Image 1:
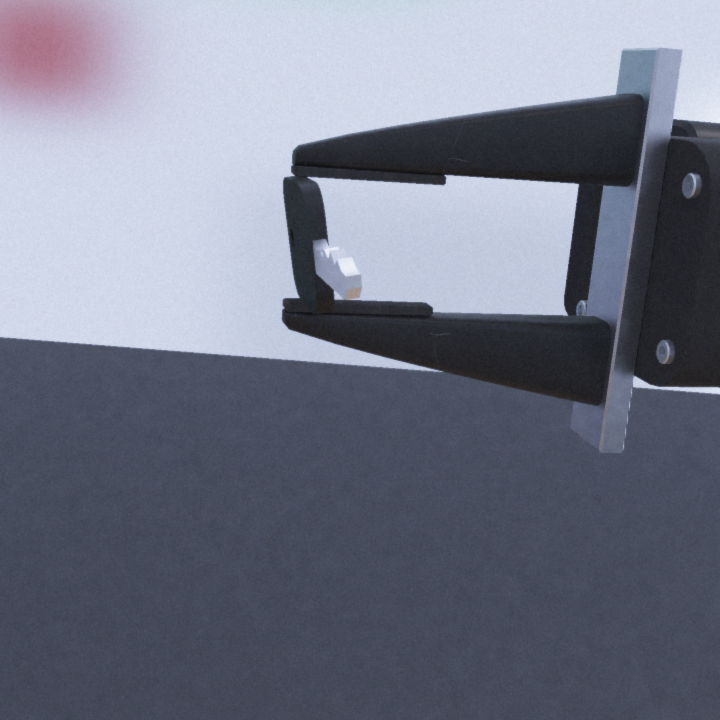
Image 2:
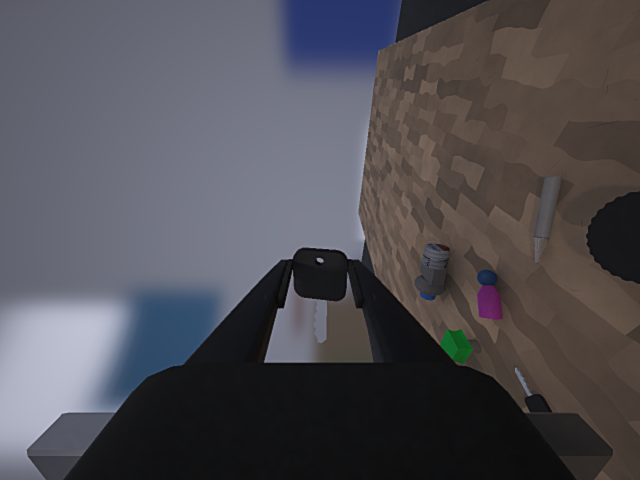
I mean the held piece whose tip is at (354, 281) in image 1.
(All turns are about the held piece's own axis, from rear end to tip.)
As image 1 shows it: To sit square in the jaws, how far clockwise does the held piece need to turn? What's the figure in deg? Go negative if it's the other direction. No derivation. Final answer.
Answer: 11
